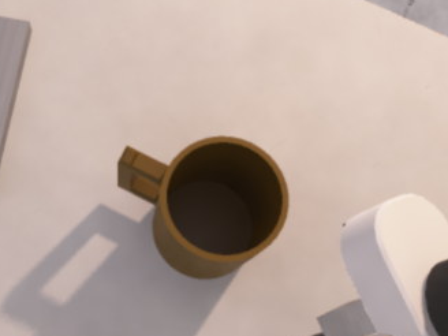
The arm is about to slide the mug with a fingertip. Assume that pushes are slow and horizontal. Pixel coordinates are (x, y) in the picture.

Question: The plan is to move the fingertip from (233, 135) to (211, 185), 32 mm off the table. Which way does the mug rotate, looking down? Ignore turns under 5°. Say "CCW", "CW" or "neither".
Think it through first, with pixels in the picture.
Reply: In the picture, it goes mostly down.
The center of mass is at (202, 211).
The push's line passes through the center of mass.
Pushing down, through the center of mass, slides it with almost no turn.
Answer: neither
